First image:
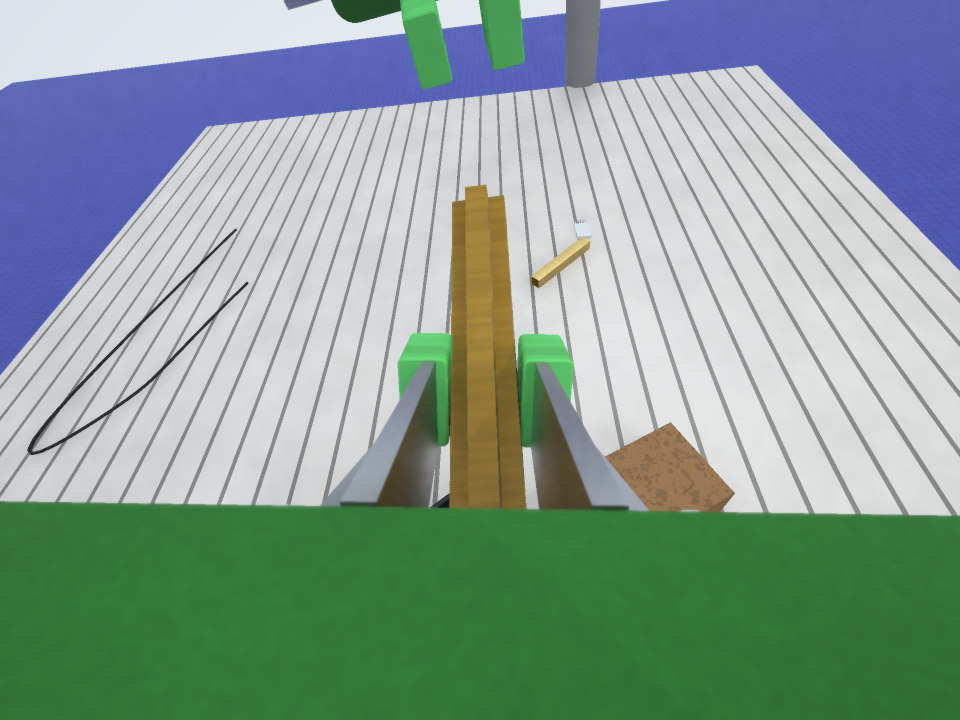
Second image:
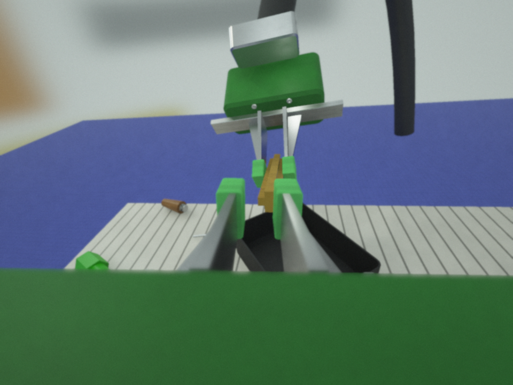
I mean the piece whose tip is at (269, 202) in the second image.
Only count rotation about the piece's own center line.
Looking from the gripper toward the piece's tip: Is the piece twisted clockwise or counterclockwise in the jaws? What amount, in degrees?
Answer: counterclockwise, 8 degrees
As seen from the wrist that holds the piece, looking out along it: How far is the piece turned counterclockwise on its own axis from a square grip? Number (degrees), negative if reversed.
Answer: 8
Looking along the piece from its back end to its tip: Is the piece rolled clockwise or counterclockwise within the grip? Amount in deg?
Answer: counterclockwise, 8 degrees
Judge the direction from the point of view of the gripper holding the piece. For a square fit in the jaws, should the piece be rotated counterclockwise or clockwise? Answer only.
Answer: clockwise
